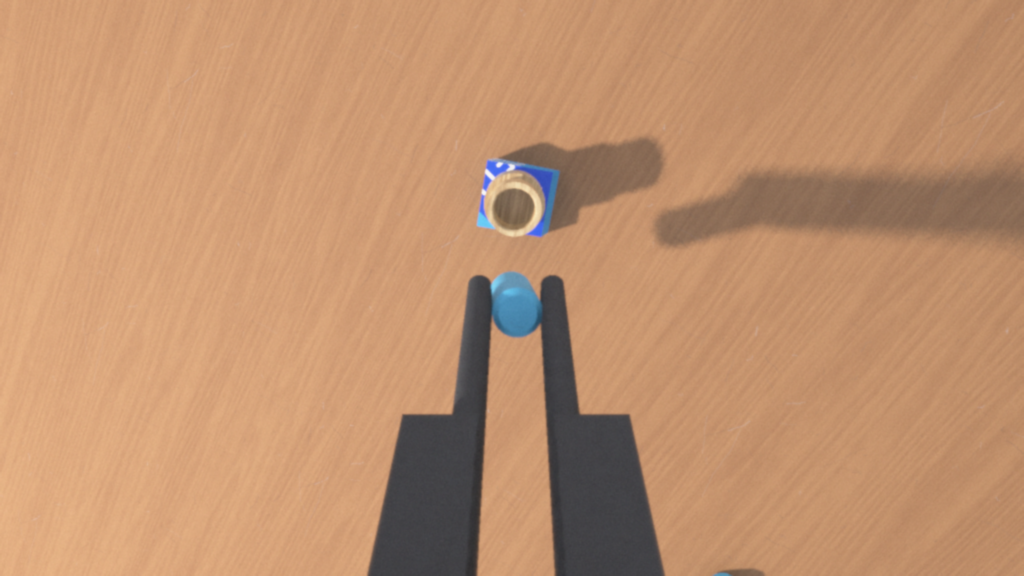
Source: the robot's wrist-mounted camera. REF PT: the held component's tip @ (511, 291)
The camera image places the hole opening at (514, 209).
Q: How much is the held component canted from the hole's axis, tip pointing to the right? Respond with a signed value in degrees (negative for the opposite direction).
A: -3.0

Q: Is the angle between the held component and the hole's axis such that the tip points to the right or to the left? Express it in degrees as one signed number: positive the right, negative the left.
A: -3.0

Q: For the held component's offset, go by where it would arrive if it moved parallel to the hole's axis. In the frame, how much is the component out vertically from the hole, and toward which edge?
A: 30 mm, toward the bottom edge

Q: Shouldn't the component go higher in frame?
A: Yes

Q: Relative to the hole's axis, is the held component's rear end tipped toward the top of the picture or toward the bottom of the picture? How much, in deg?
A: 6.9 deg up

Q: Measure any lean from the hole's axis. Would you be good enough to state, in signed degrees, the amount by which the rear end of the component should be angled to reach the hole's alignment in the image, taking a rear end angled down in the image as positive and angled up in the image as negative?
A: +6.9°
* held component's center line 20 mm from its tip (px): (513, 300)
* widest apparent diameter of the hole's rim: 42 px
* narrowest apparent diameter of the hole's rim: 42 px
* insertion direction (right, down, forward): [0.00, -0.27, 0.96]
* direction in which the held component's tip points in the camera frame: [-0.05, -0.15, 0.99]
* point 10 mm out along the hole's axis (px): (514, 213)

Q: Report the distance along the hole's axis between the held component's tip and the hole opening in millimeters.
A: Hard to tell from nearly end-on: roughly 0 to 27 mm. A look from the side would help.
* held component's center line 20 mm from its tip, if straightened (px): (510, 306)
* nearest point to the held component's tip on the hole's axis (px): (514, 213)
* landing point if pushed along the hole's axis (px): (511, 285)
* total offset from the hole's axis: 30 mm
